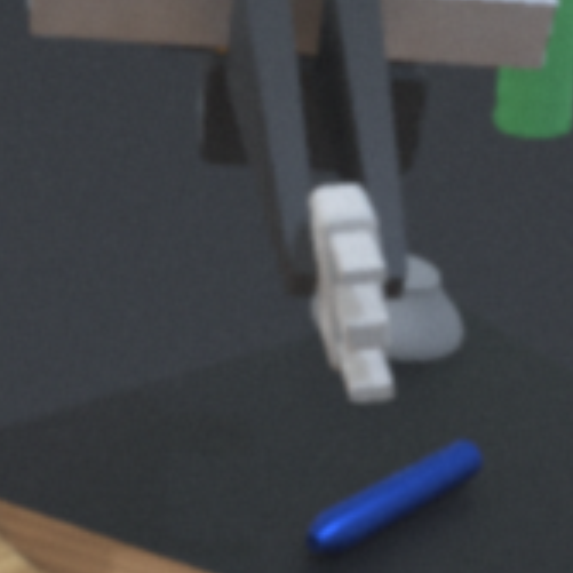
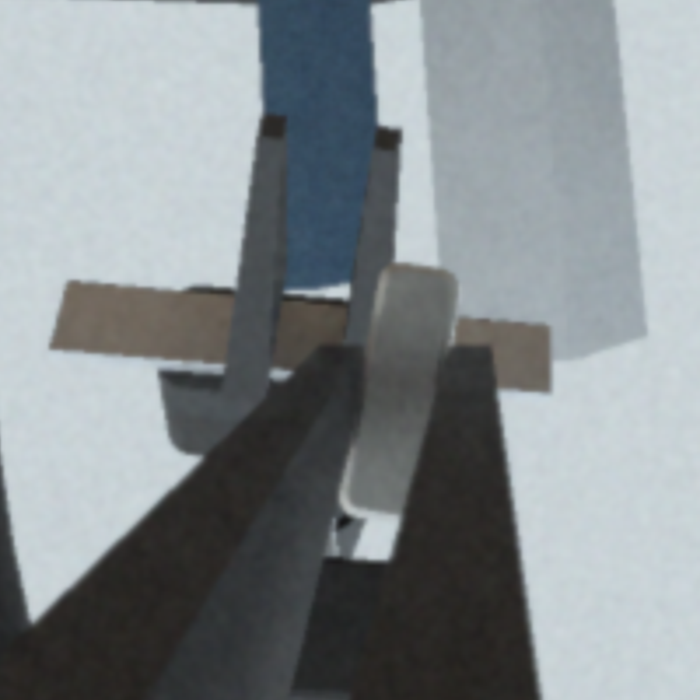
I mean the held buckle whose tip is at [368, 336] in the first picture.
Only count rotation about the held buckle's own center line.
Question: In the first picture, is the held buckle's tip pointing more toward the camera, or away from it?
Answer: Toward
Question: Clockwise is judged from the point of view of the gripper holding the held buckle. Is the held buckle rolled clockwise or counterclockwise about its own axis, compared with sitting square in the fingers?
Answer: Clockwise
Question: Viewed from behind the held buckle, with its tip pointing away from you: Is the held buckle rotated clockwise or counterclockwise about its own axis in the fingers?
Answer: Clockwise
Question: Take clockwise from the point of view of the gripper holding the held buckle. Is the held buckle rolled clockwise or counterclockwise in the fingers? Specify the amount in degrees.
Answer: Clockwise, 9°
